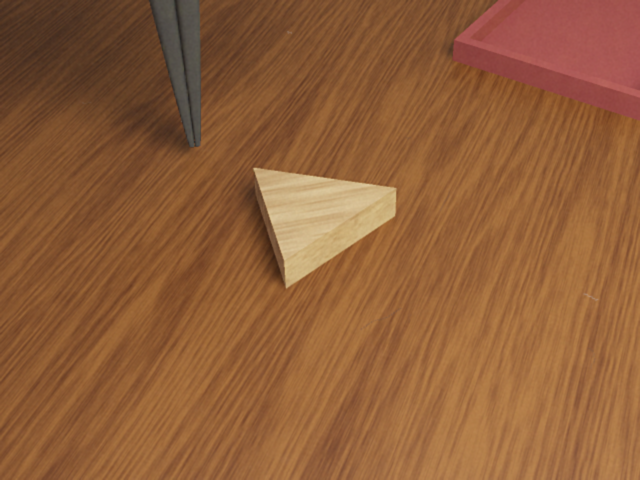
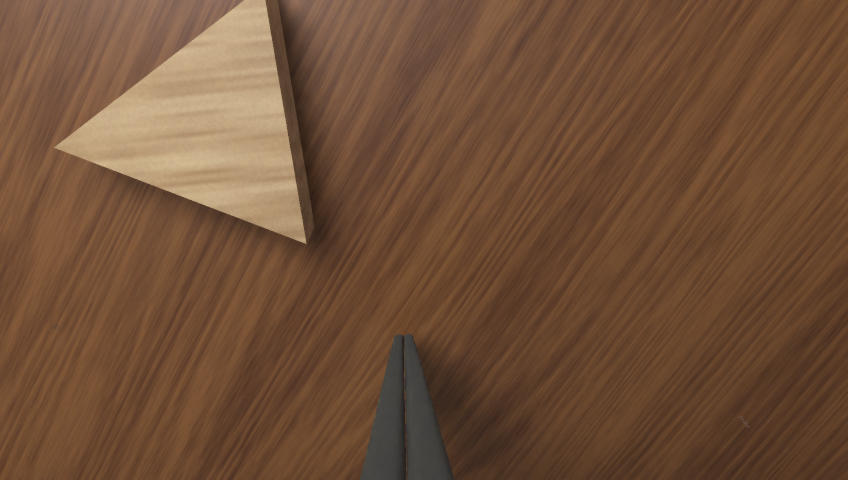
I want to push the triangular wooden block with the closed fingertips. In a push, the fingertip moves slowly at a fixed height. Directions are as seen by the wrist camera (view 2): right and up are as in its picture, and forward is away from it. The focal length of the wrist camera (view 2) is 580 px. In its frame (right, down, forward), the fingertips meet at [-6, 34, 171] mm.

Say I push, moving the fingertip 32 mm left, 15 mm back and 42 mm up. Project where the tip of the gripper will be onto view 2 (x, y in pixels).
[283, 210]

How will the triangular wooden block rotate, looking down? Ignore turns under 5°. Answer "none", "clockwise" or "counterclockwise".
none

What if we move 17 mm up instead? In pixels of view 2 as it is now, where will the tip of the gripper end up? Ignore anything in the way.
[404, 298]
